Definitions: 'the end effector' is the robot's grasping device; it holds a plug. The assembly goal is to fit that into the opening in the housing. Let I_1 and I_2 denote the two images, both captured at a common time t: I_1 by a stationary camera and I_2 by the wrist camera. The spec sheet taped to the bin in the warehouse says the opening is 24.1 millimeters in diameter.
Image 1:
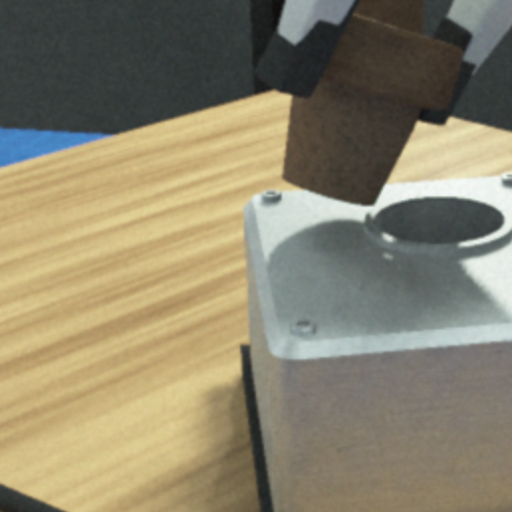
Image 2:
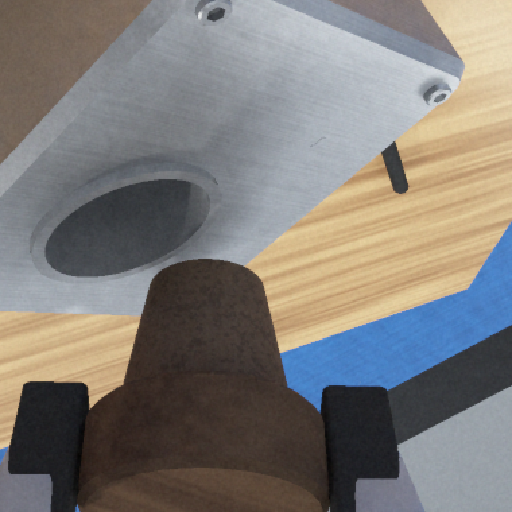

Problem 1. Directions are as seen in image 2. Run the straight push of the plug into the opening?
Not yet. Swing the plug's back end 19.7° to the right and 9.7° further from the camera, pivoting on its leading end. Move the plug 7.5 mm to the left and 19.0 mm nearer to the camera. Then slide it straight in.
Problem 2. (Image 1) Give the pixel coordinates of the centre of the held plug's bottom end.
[328, 191]
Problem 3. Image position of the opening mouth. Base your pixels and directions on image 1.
[439, 218]
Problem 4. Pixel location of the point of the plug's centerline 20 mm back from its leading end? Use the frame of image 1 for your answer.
[360, 87]
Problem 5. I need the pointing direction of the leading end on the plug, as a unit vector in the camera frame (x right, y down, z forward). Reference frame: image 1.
[-0.30, 0.95, 0.07]
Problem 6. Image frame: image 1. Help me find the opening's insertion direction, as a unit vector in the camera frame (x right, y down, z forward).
[0.01, 0.95, 0.30]
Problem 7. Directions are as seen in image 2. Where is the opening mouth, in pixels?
[129, 230]
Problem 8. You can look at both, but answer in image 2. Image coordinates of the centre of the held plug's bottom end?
[206, 290]
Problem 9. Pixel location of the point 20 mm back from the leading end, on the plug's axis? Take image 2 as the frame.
[204, 419]
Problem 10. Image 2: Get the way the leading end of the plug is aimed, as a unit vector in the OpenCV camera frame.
[0.01, -0.68, 0.73]
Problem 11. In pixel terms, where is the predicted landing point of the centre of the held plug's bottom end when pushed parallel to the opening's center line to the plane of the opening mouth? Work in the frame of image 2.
[196, 264]
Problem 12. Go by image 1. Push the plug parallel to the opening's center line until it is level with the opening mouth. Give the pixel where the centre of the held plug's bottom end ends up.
[329, 214]
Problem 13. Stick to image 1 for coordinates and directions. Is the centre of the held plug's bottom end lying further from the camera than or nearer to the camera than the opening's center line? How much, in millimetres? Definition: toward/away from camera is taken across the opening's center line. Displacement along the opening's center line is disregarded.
3.5 mm further
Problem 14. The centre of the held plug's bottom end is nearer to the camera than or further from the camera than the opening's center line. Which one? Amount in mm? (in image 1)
3.5 mm further
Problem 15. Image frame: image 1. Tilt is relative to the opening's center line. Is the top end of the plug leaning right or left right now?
Right
